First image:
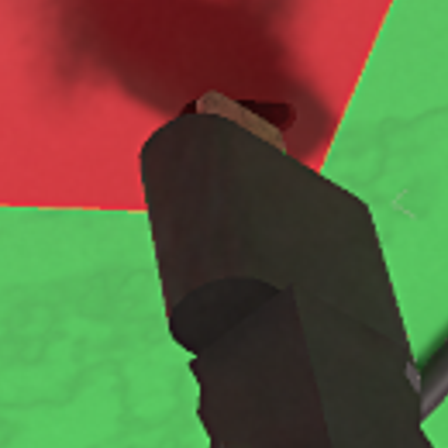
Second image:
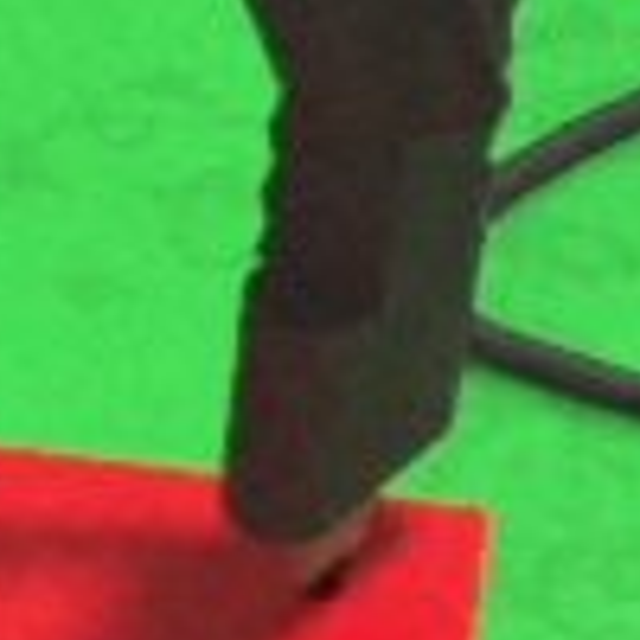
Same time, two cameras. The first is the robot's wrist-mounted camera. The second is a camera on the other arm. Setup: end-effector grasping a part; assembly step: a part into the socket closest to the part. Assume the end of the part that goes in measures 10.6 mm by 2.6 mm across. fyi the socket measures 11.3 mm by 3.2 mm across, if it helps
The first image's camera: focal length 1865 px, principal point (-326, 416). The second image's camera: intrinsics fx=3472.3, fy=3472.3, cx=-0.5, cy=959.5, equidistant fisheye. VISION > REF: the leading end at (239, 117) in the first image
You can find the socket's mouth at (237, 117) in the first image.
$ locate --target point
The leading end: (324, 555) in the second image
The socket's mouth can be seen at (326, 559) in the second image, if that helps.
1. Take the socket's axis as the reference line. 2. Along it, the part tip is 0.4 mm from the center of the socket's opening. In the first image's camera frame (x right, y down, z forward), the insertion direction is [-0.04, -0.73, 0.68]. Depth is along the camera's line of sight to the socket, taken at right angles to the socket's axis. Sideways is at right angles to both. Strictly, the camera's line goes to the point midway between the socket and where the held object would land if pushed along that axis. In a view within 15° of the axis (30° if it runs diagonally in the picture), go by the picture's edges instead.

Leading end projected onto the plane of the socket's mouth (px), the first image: (237, 115)
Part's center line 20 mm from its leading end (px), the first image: (272, 256)
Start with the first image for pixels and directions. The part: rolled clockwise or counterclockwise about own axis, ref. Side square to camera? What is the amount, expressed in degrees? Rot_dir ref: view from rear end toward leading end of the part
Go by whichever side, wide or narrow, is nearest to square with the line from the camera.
Counterclockwise, 35 degrees
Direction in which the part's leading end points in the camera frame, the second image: [-0.04, 0.67, 0.74]
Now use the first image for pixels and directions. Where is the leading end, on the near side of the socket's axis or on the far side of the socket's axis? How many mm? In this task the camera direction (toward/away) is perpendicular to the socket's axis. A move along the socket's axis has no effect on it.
Near side, 0.2 mm
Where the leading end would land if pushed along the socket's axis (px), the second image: (323, 559)
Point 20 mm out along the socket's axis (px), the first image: (289, 248)
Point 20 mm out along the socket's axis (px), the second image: (343, 365)
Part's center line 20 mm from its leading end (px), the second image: (350, 373)
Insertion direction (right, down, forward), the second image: [-0.01, 0.73, 0.69]
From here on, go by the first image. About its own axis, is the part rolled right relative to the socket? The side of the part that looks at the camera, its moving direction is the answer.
Yes
